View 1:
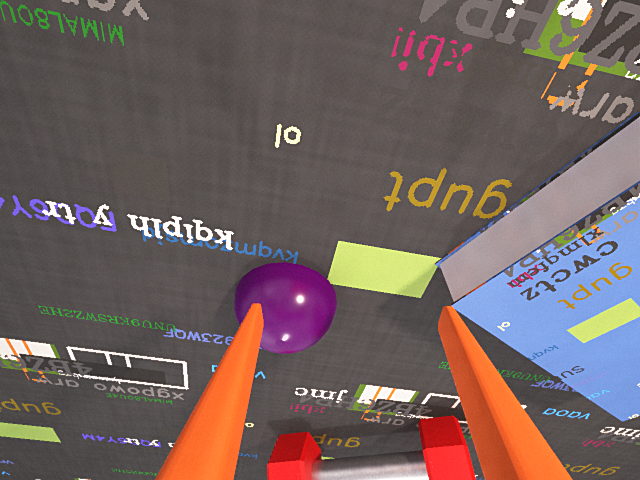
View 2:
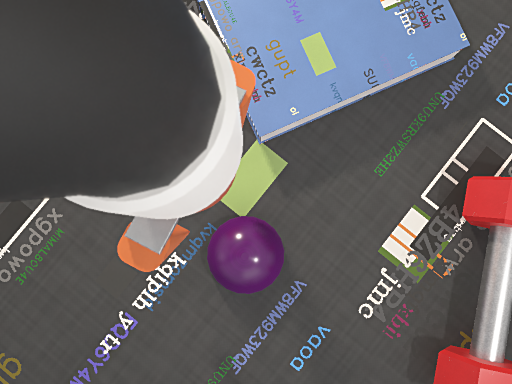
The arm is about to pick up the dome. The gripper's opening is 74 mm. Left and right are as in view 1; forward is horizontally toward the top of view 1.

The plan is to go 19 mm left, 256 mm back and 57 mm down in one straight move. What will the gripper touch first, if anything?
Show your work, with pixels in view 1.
Path of the gripper's tip: [350, 314] to [315, 440]
Height above the table: 55 mm to -2 mm
After 220 mm, a finger hits the dumbbell at [272, 463].
Answer: The dumbbell
